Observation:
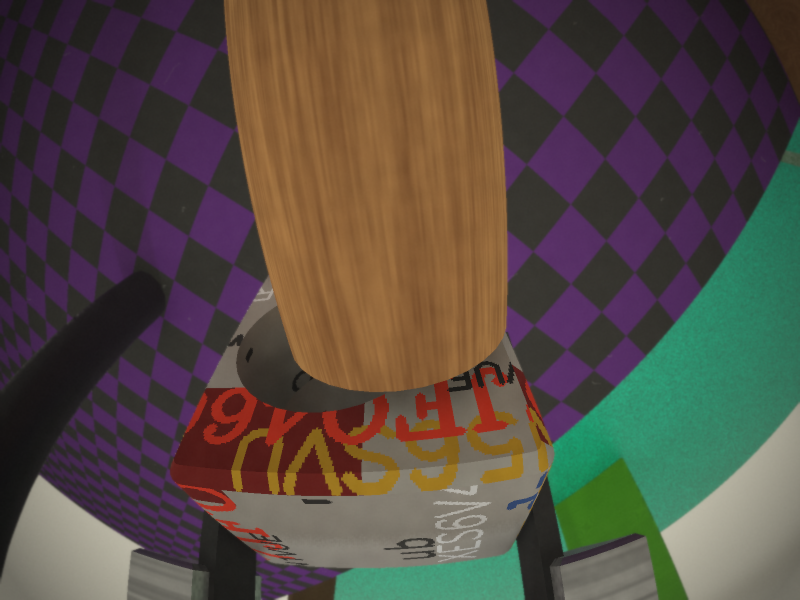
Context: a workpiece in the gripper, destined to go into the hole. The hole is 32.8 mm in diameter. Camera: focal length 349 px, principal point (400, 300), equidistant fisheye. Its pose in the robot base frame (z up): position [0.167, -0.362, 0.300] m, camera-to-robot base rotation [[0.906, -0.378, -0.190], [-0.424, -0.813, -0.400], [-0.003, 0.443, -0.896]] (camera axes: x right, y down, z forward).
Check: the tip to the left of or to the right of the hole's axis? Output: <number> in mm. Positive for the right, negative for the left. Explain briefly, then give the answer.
Tip at (396, 320), hole at (332, 333)
Gap along the axis ≈ 2.7 mm
Pushed straight in, it lands at (398, 334)
Its miss has a component of 64.7 px to the right
Scale that way ≈ 6.44 px/mm
Offset = 64.7 / 6.44 = 10.0 mm
So: 10.0
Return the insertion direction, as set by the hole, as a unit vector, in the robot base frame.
[-0.32, -0.94, -0.10]
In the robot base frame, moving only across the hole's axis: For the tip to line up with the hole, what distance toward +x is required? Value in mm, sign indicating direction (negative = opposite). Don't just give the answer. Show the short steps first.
Move to the right ≈ -10.0 mm, along [0.93, -0.30, -0.20]
Move away from the viewer ≈ 3.9 mm, along [-0.16, 0.16, -0.98]
x: -10.0 × 0.93 + 3.9 × -0.16 = -9.9 mm
So: -9.9
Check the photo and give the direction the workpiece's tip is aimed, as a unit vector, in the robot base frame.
[-0.32, -0.95, 0.01]
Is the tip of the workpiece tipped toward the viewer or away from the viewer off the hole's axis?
toward
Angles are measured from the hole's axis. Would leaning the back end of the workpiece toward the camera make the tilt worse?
No
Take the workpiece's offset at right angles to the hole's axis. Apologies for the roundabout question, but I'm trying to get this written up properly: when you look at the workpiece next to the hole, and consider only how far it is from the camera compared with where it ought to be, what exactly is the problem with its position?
It's too close to the camera
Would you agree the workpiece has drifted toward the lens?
Yes
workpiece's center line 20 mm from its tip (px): (377, 182)
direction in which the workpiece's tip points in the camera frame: [0.12, 0.90, 0.43]
